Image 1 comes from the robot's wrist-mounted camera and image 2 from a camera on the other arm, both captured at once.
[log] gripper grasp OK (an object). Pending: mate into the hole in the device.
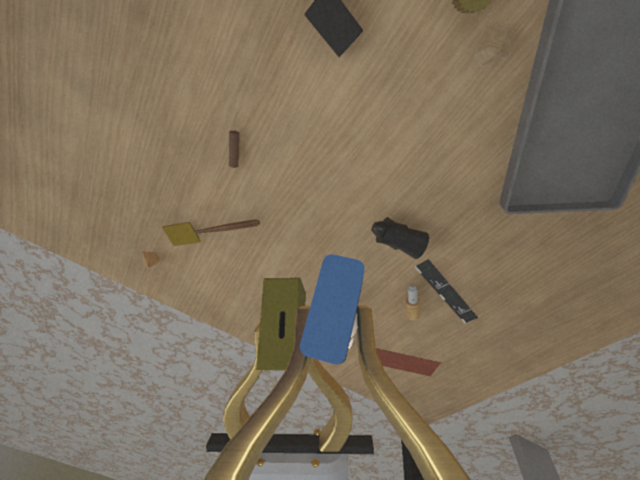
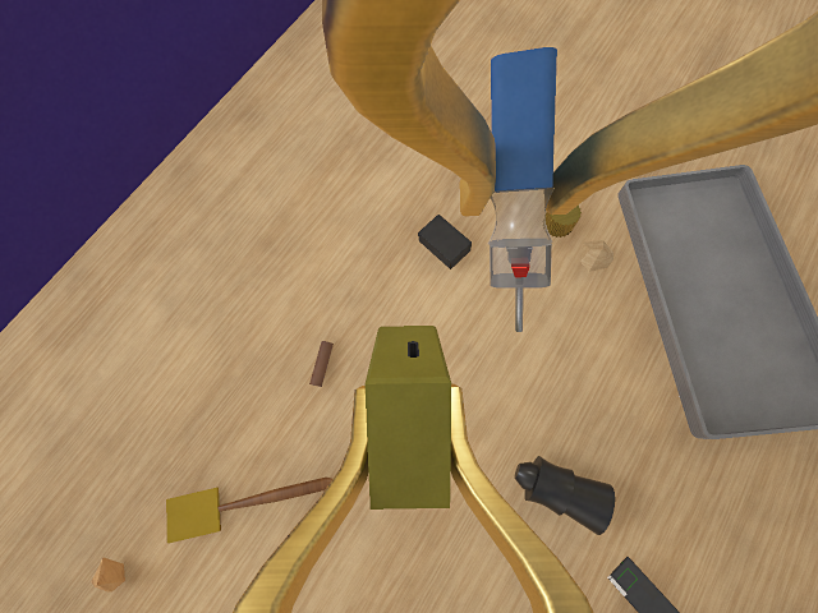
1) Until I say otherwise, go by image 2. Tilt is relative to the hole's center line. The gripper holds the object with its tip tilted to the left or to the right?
The tip is tilted to the right.
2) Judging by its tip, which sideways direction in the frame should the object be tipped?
Left
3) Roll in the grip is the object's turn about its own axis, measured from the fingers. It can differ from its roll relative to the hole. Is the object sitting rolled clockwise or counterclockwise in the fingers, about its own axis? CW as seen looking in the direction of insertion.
clockwise
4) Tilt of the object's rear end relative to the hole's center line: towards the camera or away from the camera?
towards
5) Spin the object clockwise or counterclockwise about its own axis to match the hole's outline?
counterclockwise
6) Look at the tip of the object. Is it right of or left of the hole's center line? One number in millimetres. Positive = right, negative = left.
30.8
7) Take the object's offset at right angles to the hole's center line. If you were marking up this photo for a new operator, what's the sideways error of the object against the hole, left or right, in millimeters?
Right, 30.8 mm
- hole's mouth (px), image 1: (282, 324)
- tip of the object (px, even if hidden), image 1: (339, 328)
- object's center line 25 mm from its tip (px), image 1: (338, 322)
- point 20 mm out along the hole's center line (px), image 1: (275, 318)
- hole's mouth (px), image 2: (413, 348)
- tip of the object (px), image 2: (518, 325)
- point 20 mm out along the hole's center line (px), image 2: (412, 283)
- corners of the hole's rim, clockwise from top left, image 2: (409, 342), (416, 341), (417, 356), (409, 356)
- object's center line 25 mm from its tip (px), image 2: (519, 238)
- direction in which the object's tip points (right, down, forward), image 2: [0.06, 0.97, 0.25]
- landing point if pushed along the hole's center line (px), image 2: (517, 350)
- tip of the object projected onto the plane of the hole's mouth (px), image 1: (339, 330)
